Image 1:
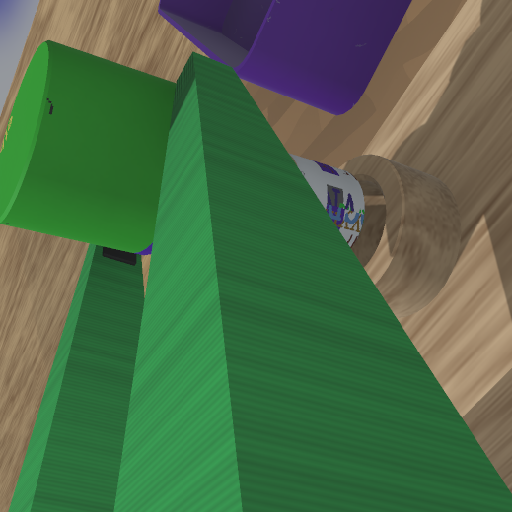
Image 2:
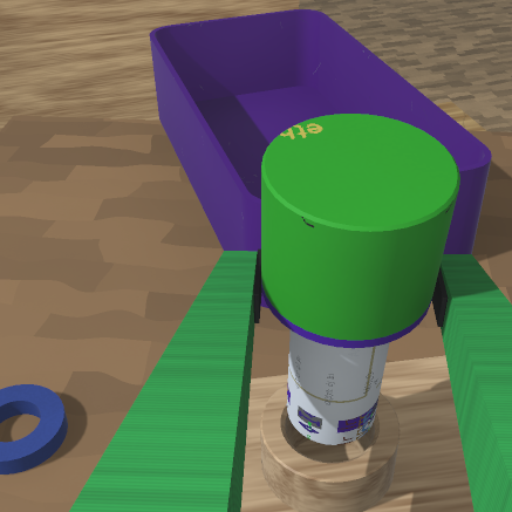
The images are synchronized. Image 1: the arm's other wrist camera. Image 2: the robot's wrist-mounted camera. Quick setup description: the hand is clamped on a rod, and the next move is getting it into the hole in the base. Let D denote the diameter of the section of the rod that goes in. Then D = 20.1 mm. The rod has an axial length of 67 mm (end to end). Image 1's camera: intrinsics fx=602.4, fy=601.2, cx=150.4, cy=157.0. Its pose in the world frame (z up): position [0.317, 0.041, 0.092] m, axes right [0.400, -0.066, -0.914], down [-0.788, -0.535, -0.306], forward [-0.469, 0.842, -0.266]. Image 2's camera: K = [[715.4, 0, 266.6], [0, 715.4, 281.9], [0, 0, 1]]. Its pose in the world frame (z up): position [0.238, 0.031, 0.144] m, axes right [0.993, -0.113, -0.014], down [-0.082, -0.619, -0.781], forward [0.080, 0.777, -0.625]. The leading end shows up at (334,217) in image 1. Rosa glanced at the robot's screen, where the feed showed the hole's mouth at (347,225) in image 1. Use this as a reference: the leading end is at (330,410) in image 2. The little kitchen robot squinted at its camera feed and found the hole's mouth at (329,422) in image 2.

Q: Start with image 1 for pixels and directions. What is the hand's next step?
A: Swing the rod's back end 2.5° toward the top of the picture and 5.6° further from the camera, pivoting on its leading end. Shift the rod 1 mm toward the bottom of the picture and 1 mm nearer to the camera. Then guide it straight in.
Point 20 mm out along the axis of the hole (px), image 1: (264,198)
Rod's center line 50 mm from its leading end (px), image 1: (113,156)
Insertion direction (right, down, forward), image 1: [0.91, 0.31, 0.27]
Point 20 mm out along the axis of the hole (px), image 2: (333,360)
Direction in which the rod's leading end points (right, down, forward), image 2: [-0.01, 0.71, 0.70]
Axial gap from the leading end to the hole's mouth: 3 mm
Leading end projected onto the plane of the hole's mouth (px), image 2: (330,419)
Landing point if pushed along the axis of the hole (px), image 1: (346,222)
